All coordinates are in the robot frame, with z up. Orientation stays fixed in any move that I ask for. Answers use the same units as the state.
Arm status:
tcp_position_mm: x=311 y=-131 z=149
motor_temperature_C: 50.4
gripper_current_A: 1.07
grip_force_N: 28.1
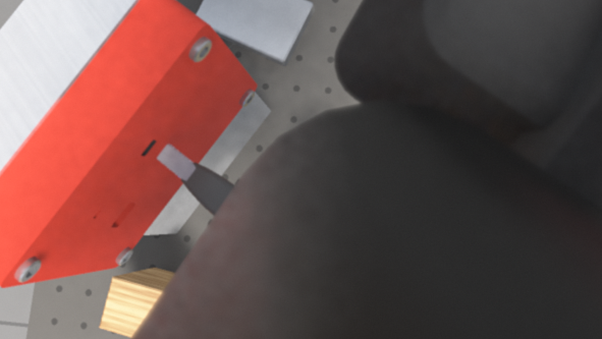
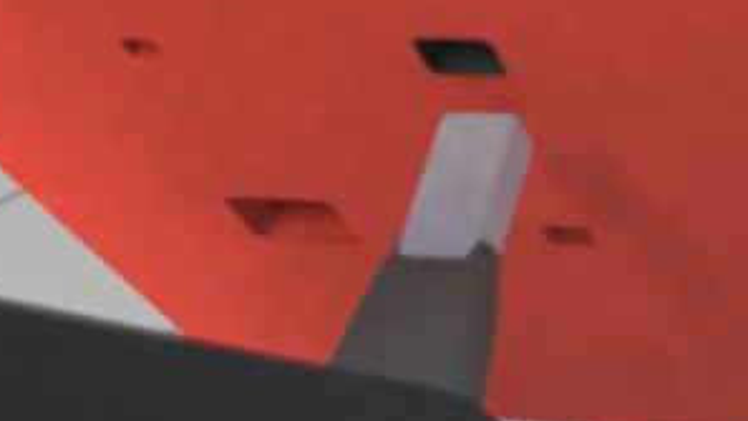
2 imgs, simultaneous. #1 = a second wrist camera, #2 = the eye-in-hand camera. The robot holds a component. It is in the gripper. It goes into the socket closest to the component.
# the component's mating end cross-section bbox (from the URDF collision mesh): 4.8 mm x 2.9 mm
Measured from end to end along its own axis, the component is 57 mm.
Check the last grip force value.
28.1 N

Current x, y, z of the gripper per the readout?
x=311 y=-131 z=149
